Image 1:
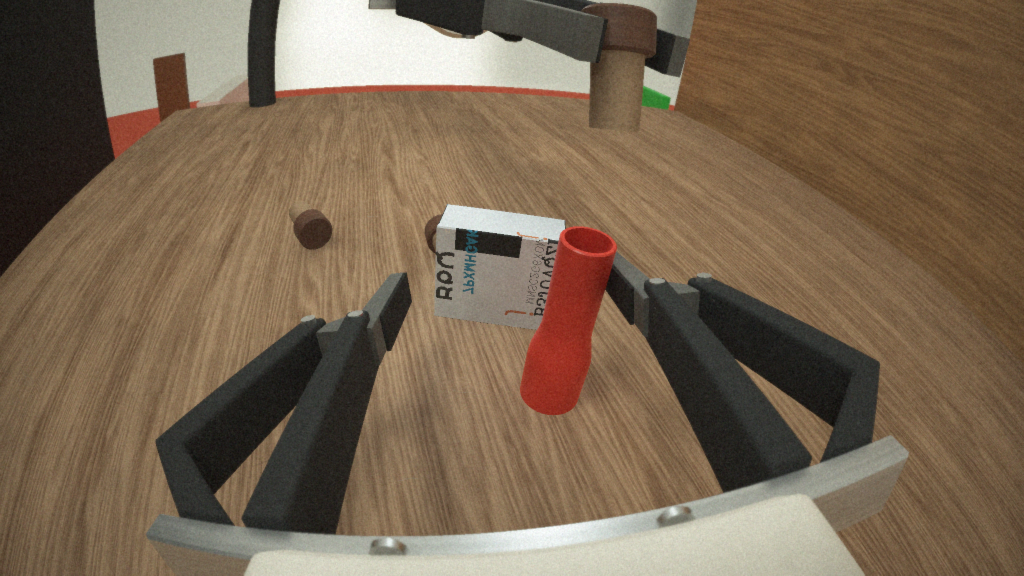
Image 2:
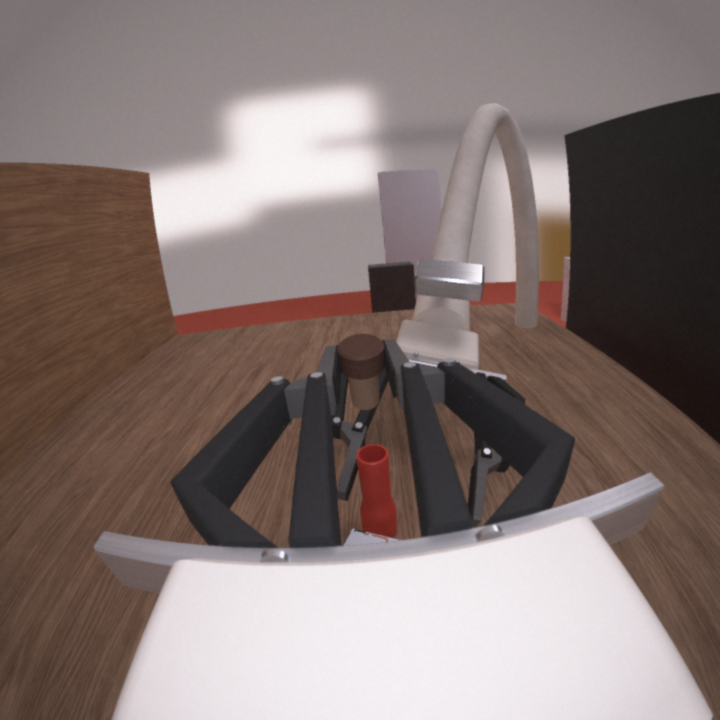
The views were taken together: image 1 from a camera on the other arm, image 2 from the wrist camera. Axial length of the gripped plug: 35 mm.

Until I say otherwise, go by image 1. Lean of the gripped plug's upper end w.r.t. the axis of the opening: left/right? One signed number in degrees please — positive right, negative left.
-8
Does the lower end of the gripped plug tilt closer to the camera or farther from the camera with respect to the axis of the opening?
Closer
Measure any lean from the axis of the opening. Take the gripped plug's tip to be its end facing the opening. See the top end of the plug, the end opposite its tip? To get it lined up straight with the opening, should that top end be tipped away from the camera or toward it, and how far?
Toward the camera, 10 degrees.
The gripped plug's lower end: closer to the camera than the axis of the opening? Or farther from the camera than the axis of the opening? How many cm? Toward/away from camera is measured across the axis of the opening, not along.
Farther, 0.08 cm
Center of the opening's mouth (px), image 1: (588, 240)
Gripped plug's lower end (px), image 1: (613, 128)
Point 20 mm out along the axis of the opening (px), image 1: (602, 182)
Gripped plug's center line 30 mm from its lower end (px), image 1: (618, 26)
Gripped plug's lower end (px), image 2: (365, 400)
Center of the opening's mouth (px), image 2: (372, 453)
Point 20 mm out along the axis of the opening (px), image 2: (369, 425)
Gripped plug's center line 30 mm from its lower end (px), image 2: (361, 353)
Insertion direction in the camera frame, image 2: [0.10, 0.92, 0.39]
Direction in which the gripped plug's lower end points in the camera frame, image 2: [0.08, 0.81, 0.59]
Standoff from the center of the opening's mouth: 3.67 cm
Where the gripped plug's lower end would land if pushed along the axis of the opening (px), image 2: (371, 454)
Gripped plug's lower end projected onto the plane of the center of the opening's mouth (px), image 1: (589, 239)
